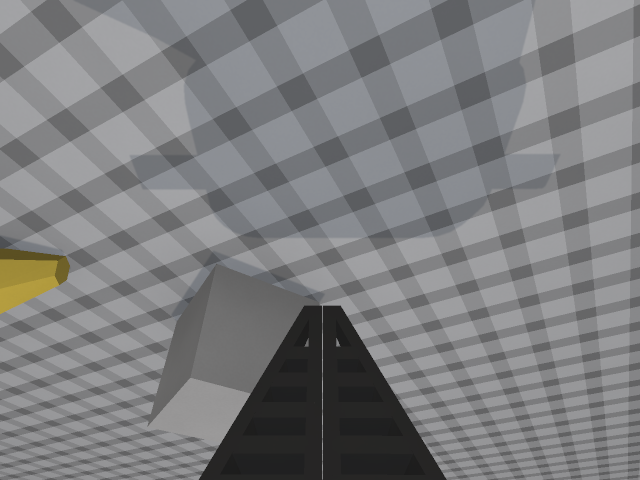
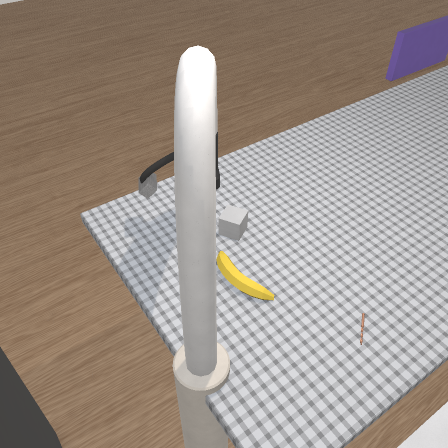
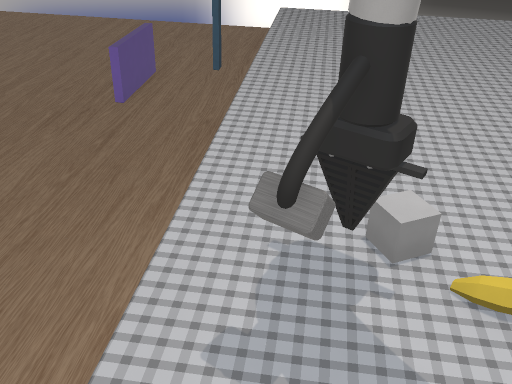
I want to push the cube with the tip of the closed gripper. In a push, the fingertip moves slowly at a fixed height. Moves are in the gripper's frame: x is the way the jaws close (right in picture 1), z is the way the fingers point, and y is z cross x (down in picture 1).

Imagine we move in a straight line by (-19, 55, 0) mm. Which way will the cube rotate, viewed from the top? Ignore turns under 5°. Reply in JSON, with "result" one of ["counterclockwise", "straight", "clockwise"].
{"result": "clockwise"}

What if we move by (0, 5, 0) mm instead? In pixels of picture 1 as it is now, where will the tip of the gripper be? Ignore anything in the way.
(322, 321)

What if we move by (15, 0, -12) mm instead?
(378, 350)

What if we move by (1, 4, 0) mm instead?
(326, 320)

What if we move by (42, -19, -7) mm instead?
(494, 288)
